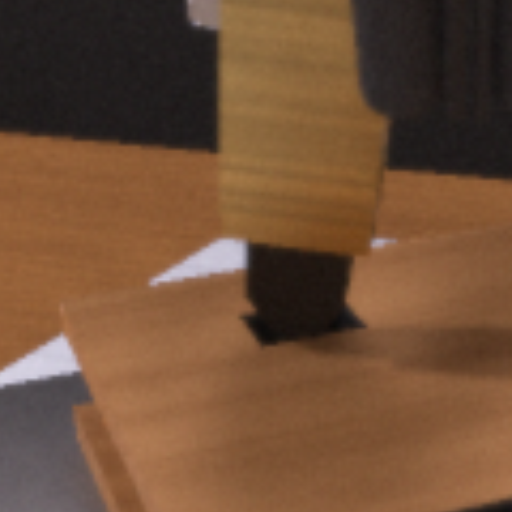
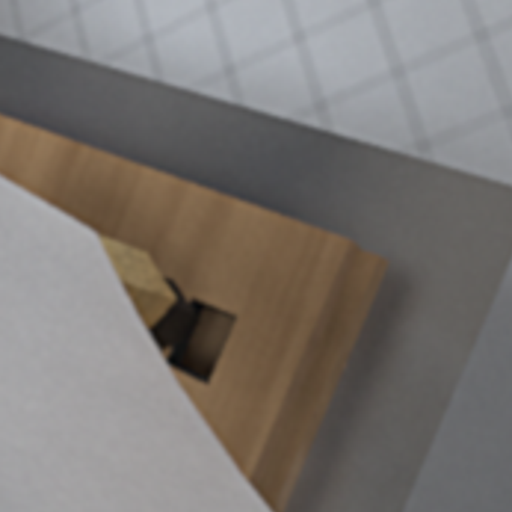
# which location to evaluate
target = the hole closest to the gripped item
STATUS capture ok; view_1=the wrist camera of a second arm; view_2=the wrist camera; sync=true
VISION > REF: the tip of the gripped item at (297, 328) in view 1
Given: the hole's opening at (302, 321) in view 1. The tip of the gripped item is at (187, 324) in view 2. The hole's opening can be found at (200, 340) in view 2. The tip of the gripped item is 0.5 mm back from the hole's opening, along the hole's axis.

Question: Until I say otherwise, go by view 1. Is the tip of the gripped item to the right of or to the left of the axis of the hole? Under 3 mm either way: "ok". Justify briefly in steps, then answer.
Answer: Leading end at (297, 328), hole at (302, 321)
Gap along the axis ≈ 0.5 mm
Pushed straight in, it lands at (297, 334)
Its miss has a component of 5.8 px left
Scale that way ≈ 11.88 px/mm
Offset = 5.8 / 11.88 = 0.5 mm
So: ok
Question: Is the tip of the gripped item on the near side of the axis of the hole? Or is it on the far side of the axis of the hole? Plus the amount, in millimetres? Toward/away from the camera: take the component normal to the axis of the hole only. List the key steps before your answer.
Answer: View 1: leading end at (297, 328), hole at (302, 321)
View 2: leading end at (187, 324), hole at (200, 340)
Let g be the gap along the axis, d the offset away from view 1's camera, and s the offset to the right in view 1
s ≈ -0.5 mm
In view 1 it looks -0.6 mm out along the axis: 0.9 g + 0.43 d = -0.6
In view 2 it looks 2.1 mm out along the axis: 0.46 g - 0.8 d + 0.38 s = 2.1
Solving: g = 0.5 mm, d = -2.5 mm
So: near side, 2.5 mm
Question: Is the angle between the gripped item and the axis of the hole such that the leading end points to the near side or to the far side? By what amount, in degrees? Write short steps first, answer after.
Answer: If it were straight, the gripped item would be seen about 64° from end-on
It's seen about 54° from end-on
Its tail end leans 64 - 54 = 10° to the near side, so its leading end points to the far side
So: far side, 10 degrees
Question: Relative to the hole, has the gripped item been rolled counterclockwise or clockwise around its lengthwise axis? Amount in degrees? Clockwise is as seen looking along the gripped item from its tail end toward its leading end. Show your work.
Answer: Across its leading end, its midline runs from (276, 326) to (317, 331)
Matched to the hole, that would run from (277, 331) to (316, 325)
So it's rolled about 27° clockwise
So: clockwise, 27 degrees
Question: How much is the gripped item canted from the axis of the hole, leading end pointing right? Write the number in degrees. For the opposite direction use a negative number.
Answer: -5
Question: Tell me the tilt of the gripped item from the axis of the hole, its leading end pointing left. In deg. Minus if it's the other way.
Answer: 5
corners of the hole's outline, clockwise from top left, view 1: (244, 316), (338, 299), (361, 326), (264, 344)
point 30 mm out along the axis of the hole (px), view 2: (70, 305)
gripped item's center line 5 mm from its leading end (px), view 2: (161, 317)
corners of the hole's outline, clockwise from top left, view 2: (193, 300), (233, 318), (206, 381), (167, 362)
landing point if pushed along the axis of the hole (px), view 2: (189, 325)
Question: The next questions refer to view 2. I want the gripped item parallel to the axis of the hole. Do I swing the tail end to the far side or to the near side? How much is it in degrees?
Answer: near side, 12 degrees
